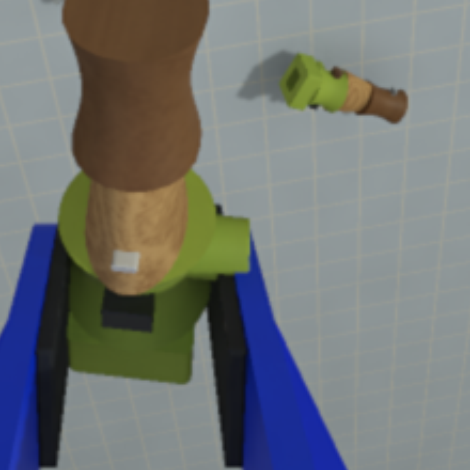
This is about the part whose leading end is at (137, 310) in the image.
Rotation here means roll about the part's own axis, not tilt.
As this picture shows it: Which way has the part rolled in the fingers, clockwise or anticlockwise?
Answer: Clockwise
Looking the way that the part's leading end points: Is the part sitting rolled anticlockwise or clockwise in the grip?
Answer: Clockwise
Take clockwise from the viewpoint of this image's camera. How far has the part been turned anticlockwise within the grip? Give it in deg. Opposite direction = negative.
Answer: -7
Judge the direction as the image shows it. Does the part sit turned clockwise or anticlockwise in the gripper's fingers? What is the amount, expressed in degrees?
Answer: Clockwise, 7°
